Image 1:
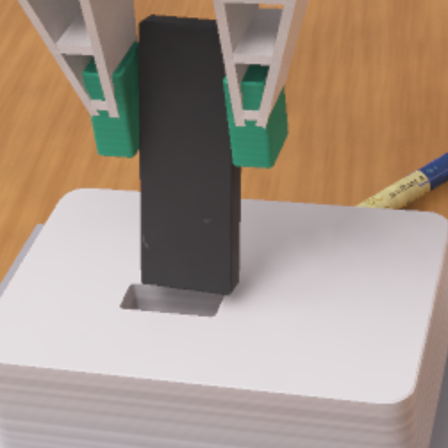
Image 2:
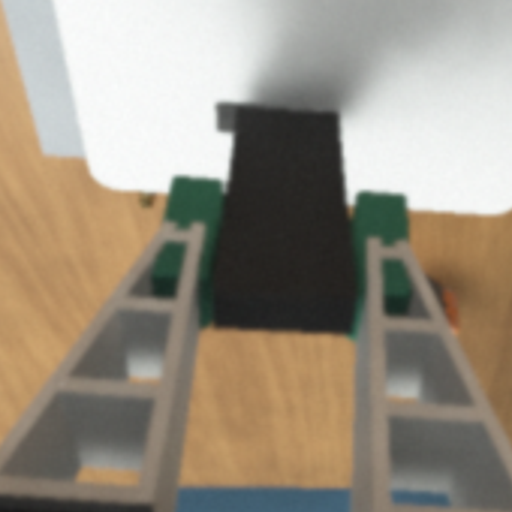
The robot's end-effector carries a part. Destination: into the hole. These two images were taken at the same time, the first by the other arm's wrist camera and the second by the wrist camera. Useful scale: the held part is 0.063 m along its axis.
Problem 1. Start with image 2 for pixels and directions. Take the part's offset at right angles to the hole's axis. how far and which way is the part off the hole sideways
4 mm right

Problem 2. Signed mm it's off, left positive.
-4 mm

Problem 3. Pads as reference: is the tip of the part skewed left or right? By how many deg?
left, 2.2 degrees

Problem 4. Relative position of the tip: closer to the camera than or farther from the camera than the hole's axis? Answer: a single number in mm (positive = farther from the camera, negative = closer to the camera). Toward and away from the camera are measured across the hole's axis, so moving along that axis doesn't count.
-3

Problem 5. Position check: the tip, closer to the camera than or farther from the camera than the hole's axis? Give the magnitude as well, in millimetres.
closer, 3 mm

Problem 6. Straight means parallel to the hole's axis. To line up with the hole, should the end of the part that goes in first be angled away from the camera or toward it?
toward

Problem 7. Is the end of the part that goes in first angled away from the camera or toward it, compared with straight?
away

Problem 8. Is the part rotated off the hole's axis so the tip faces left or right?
left
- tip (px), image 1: (190, 284)
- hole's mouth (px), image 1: (172, 299)
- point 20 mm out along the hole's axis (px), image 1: (161, 232)
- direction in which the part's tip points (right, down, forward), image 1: [-0.02, 0.93, 0.36]
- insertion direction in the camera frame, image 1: [0.10, 0.81, 0.58]
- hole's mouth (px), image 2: (269, 120)
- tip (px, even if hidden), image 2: (287, 124)
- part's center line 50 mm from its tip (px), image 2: (284, 264)
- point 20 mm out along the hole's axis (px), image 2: (261, 187)
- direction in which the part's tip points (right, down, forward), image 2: [-0.02, -0.55, 0.83]
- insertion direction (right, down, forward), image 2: [0.04, -0.76, 0.65]
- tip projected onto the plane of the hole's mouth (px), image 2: (288, 113)
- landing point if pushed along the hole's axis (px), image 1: (191, 294)

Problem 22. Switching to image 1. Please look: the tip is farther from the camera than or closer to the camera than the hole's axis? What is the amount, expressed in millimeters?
farther, 1 mm
